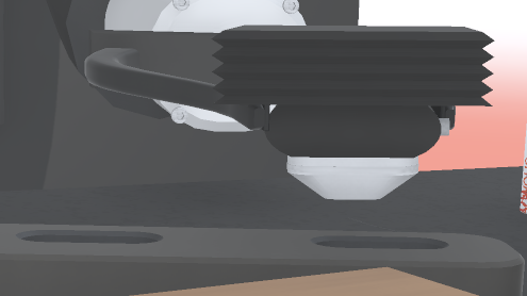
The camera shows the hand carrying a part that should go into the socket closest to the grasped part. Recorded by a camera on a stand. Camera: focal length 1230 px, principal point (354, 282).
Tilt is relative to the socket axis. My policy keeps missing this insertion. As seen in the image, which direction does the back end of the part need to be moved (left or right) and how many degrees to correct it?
Right, 2 degrees

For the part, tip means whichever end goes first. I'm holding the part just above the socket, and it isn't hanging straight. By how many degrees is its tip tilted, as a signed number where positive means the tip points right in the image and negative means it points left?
2°

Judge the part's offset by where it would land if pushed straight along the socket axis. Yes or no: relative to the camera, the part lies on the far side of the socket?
Yes

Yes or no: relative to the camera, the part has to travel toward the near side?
Yes

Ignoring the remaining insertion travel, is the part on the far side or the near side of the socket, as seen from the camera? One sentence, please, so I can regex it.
It is on the far side.

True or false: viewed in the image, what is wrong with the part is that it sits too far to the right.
False
